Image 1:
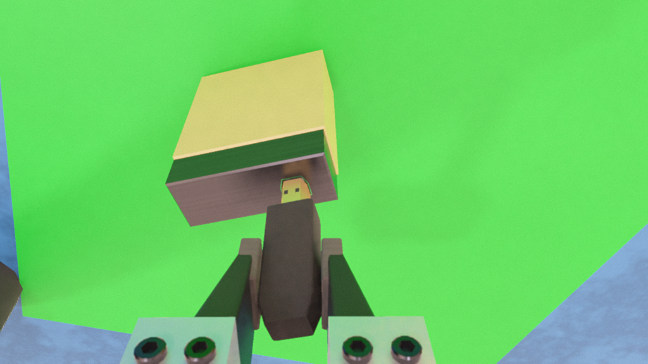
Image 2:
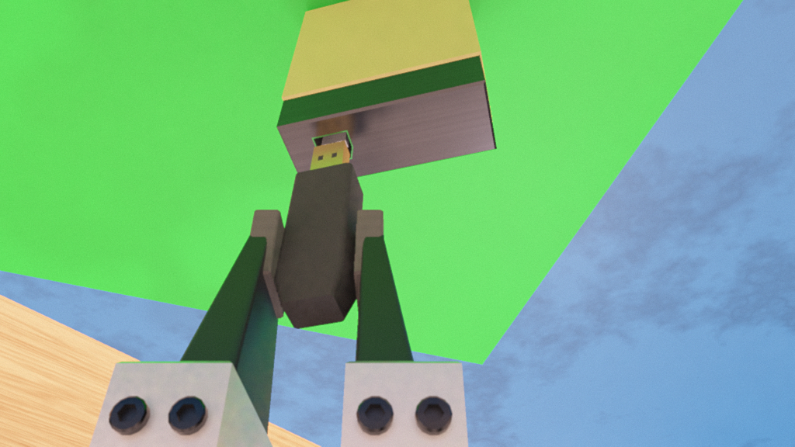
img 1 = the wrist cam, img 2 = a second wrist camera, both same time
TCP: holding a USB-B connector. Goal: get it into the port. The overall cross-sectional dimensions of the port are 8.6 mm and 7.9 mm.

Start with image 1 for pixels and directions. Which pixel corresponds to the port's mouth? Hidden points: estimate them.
[294, 187]
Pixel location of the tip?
[295, 187]
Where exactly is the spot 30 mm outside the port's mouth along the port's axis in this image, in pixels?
[291, 258]
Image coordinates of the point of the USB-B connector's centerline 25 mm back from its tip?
[292, 246]
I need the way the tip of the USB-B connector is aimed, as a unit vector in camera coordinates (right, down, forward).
[-0.02, -0.64, 0.77]
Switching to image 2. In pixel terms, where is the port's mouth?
[334, 147]
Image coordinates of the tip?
[333, 154]
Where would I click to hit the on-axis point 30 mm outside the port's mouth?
[324, 226]
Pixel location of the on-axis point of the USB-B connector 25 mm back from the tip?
[325, 220]
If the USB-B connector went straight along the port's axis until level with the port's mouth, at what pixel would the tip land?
[334, 151]
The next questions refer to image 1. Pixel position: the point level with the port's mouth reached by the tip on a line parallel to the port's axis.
[295, 184]
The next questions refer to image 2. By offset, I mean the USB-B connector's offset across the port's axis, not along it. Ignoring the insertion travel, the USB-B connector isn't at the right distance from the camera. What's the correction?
Bring it closer to the camera.
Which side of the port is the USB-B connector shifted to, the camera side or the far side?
The far side, 1.1 mm.
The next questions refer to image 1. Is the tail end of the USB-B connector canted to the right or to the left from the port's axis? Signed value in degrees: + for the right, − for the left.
0
